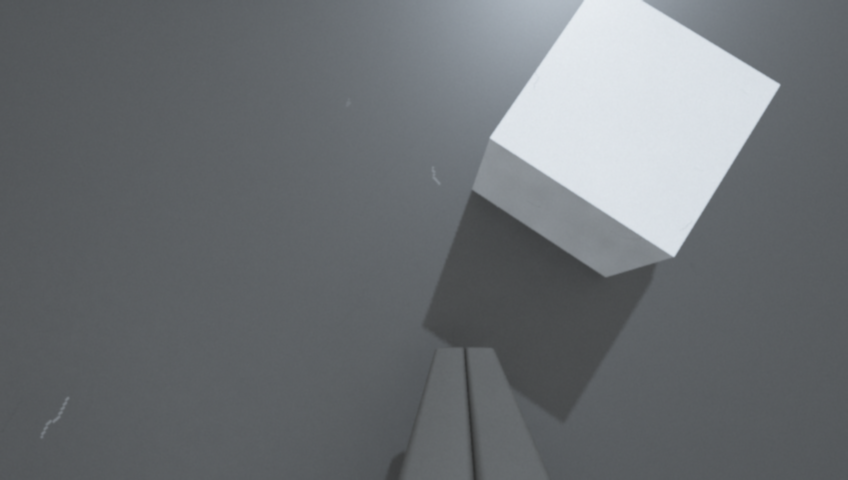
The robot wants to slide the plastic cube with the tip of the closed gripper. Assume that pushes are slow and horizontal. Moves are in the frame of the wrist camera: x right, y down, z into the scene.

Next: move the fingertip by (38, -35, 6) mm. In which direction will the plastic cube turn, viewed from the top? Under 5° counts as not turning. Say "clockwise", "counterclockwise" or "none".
counterclockwise

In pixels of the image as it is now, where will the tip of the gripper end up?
(612, 218)

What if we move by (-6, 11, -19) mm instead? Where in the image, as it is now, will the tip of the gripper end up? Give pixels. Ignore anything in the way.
(441, 433)
